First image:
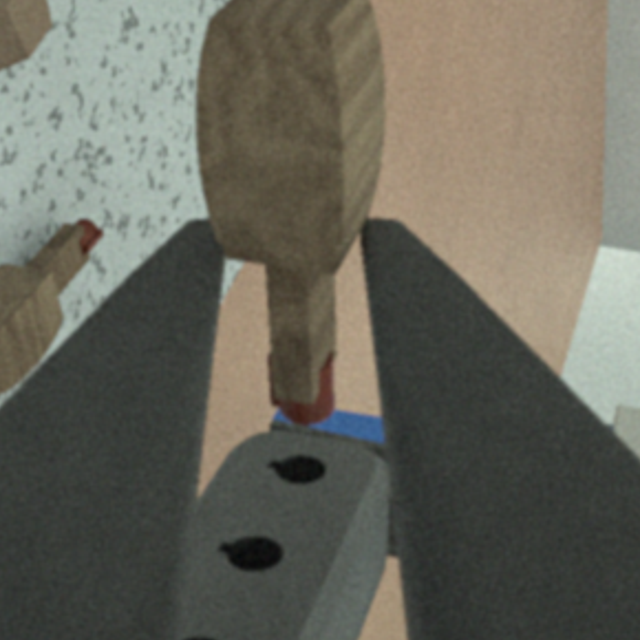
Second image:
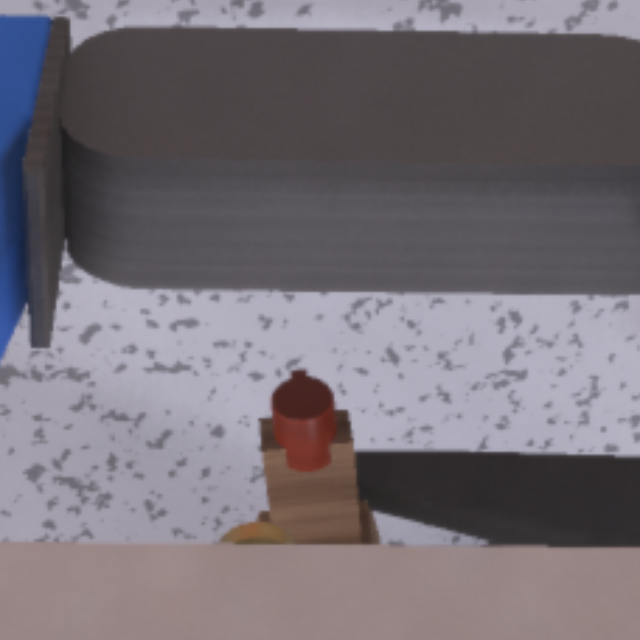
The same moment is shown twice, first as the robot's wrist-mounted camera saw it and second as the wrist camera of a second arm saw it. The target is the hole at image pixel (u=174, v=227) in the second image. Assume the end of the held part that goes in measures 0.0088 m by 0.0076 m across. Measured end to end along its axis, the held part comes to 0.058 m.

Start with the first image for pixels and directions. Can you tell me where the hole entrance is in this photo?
(300, 469)

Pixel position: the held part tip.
(307, 408)

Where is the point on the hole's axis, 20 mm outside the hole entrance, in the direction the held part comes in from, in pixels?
(301, 354)

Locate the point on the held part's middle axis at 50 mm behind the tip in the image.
(291, 64)

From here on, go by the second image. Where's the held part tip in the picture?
(302, 397)

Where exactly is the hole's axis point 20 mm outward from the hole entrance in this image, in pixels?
(172, 358)

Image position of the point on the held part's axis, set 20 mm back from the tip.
(314, 512)

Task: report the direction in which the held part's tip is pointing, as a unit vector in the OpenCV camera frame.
[-0.11, -0.84, -0.53]

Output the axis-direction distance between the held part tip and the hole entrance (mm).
20.7 mm

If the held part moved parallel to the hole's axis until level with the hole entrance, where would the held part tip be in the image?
(314, 260)

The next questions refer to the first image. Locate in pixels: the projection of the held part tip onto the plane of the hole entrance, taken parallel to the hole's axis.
(306, 535)

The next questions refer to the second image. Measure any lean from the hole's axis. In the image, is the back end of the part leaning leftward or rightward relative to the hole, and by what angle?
Rightward, 8°

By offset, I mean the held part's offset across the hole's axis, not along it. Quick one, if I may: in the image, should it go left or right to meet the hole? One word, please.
left

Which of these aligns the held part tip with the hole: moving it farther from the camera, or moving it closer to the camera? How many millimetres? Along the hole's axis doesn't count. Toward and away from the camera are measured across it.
Farther, 4.6 mm

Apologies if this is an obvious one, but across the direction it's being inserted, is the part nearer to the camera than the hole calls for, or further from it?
nearer

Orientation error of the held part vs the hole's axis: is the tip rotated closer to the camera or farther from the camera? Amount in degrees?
Closer, 1°

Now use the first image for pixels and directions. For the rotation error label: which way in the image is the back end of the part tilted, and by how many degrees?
Left, 2°

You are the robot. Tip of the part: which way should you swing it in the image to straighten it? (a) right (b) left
b

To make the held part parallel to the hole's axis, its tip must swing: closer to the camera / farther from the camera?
Closer

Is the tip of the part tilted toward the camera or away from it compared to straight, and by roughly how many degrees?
Away from the camera, 8°
